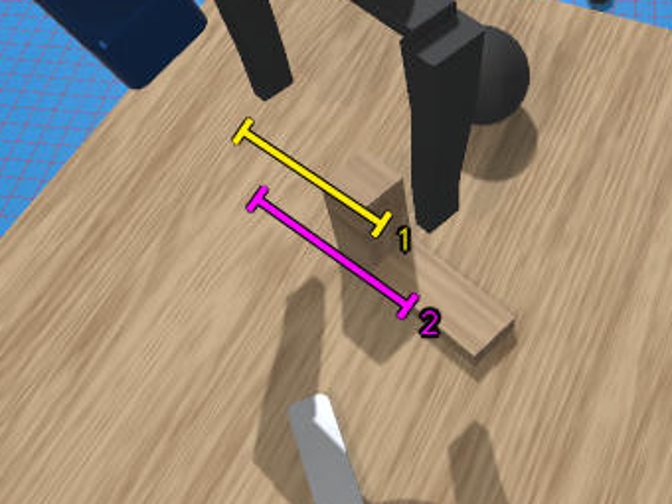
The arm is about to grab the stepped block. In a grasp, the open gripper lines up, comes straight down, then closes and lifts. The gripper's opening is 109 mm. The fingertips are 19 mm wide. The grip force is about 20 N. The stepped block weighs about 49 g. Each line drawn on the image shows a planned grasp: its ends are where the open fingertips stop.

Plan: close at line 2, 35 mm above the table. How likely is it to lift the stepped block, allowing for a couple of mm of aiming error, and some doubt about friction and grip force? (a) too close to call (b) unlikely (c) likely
b
